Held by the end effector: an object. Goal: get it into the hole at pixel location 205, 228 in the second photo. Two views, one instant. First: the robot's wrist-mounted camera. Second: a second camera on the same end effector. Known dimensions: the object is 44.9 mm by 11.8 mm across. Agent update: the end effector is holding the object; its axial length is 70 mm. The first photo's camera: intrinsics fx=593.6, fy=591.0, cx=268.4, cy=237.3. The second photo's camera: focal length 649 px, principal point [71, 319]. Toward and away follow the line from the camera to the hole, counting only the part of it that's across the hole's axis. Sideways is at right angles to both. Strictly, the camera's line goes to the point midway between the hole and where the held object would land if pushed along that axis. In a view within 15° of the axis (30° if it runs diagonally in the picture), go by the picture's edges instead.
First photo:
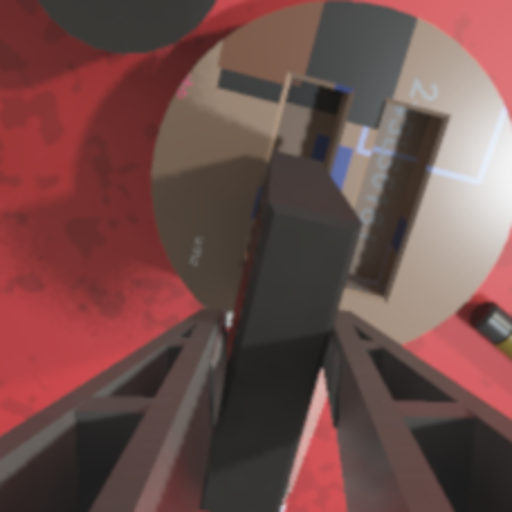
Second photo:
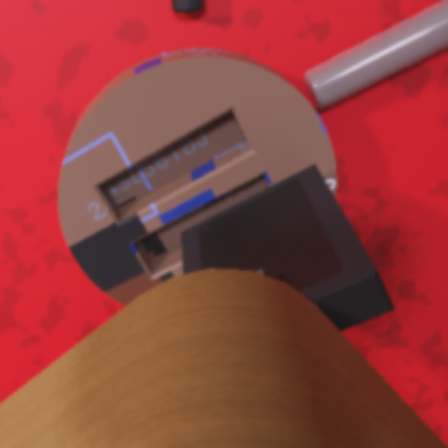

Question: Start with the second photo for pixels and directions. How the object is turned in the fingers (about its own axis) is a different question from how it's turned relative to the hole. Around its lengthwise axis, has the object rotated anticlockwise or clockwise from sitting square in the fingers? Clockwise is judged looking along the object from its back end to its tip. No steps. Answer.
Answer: Clockwise
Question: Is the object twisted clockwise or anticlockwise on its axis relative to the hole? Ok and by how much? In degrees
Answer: 0.9° anticlockwise
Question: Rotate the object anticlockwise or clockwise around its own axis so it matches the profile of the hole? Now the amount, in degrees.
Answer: 0.9° clockwise
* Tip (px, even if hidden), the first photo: [274, 245]
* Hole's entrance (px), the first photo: [294, 181]
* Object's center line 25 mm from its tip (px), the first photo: [273, 275]
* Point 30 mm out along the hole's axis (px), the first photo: [295, 211]
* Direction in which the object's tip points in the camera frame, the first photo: [0.01, -0.24, 0.97]
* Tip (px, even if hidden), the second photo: [253, 213]
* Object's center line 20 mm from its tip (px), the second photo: [260, 240]
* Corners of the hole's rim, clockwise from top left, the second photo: [132, 244], [264, 175], [282, 212], [152, 276]
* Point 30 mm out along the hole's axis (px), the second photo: [215, 269]
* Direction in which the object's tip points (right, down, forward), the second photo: [0.12, -0.53, 0.84]
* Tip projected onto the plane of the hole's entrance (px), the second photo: [250, 208]
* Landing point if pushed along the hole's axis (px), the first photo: [274, 240]
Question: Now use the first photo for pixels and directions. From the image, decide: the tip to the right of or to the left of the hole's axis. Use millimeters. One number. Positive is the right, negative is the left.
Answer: -5
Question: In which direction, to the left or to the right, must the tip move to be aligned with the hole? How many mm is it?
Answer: 5 mm right
